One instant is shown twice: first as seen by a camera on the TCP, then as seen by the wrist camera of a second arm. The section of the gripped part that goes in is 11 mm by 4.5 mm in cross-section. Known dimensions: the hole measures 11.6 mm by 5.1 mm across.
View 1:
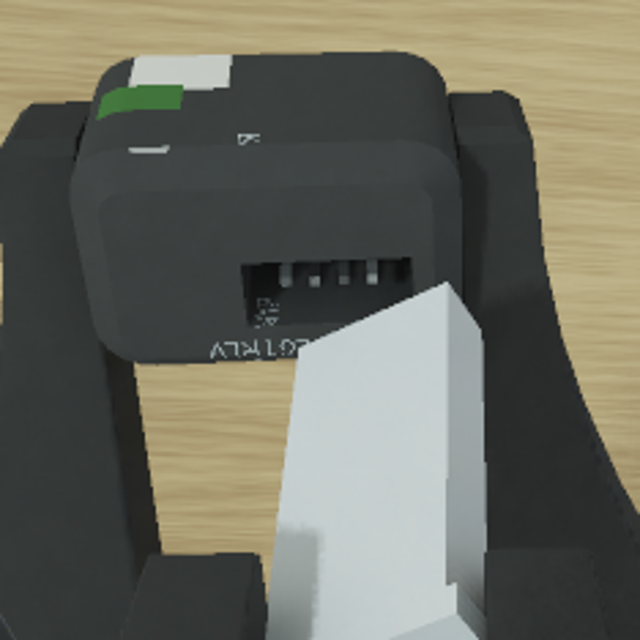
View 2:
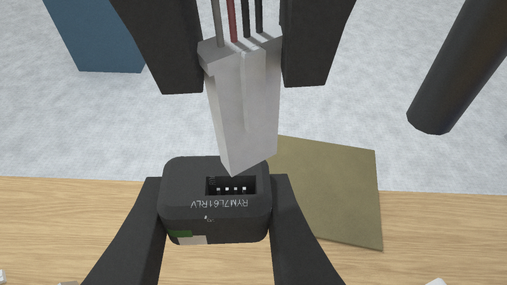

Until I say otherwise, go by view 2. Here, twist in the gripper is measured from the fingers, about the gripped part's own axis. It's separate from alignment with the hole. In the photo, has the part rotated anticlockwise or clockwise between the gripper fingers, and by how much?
It has rotated 28.5° anticlockwise between the fingers.

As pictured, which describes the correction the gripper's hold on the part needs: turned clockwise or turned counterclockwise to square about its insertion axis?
It needs to be turned clockwise.

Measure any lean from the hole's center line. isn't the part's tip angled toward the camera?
no

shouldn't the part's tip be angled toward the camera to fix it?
yes

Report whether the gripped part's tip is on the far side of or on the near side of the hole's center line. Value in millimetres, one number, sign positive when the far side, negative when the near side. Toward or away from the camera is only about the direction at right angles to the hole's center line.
1.6

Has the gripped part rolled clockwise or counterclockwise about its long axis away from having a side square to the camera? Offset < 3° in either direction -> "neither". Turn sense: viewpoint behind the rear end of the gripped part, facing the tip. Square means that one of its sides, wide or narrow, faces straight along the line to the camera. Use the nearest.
Counterclockwise

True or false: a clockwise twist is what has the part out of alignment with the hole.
False

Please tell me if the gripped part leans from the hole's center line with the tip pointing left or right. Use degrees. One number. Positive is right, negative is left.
3.8

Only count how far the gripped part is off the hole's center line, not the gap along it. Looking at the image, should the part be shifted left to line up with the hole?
Yes

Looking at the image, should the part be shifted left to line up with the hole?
Yes

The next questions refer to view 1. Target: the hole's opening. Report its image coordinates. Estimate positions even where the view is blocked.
(329, 292)

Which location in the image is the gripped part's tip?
(390, 336)

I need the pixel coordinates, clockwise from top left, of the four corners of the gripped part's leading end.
(299, 345), (447, 278), (481, 328), (336, 391)

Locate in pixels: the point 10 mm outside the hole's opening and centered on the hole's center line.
(329, 378)

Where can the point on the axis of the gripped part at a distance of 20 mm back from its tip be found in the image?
(378, 562)

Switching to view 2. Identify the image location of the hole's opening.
(231, 185)

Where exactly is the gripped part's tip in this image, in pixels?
(249, 158)

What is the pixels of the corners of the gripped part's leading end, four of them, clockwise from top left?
(221, 162), (265, 140), (276, 154), (231, 178)

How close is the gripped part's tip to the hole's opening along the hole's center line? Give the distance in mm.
7.8 mm

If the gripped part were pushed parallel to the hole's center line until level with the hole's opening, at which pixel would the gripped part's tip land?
(248, 179)

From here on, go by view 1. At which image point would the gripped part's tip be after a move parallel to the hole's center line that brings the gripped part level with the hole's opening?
(386, 271)

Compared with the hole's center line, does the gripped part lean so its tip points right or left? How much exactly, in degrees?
Right, 3.8°
